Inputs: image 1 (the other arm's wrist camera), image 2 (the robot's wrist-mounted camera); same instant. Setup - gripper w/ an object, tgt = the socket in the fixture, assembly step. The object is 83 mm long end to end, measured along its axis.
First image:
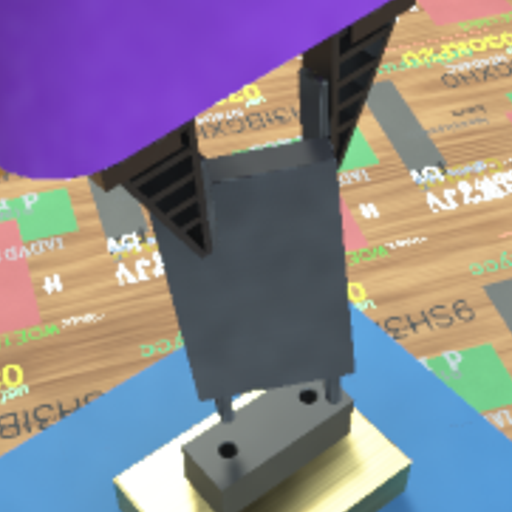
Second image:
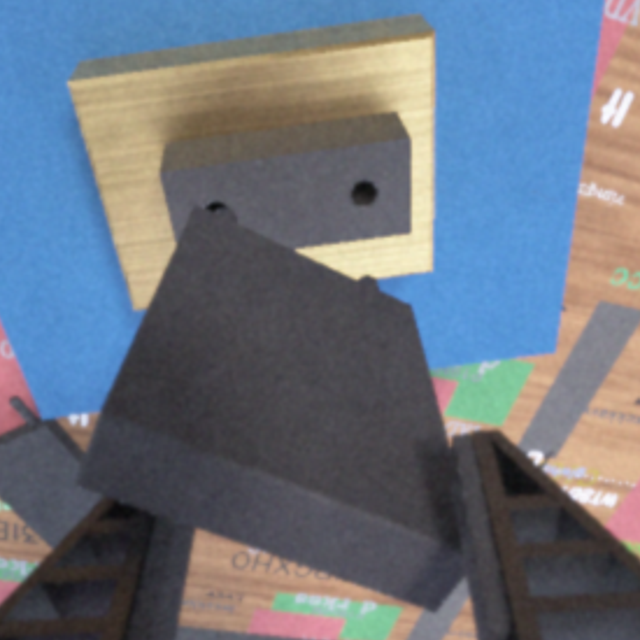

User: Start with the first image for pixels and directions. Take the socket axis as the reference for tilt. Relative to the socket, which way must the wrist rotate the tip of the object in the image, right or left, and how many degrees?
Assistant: Left, 7 degrees
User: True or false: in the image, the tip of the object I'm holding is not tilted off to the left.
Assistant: True
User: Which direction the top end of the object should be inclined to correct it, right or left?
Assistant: It should be inclined to the right.
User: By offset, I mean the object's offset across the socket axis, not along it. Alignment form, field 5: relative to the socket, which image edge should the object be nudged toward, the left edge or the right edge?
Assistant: Left edge
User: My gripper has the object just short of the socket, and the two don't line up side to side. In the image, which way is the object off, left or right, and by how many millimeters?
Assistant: Right, 3 mm
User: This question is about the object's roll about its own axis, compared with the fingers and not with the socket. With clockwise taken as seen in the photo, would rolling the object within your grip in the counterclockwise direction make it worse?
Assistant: No
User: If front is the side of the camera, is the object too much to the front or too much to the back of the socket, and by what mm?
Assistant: Too much to the front, 3 mm.
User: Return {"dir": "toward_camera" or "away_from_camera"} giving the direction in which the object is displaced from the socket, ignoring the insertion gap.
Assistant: {"dir": "toward_camera"}
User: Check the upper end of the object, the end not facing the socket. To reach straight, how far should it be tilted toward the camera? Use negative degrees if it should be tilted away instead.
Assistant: 3°
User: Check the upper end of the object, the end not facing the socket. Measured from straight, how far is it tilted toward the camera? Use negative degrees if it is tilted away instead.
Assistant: -3°
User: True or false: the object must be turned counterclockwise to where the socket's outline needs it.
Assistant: True
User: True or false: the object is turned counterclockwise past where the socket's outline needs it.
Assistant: False
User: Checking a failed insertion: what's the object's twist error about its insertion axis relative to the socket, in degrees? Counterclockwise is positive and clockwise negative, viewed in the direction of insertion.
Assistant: -31°
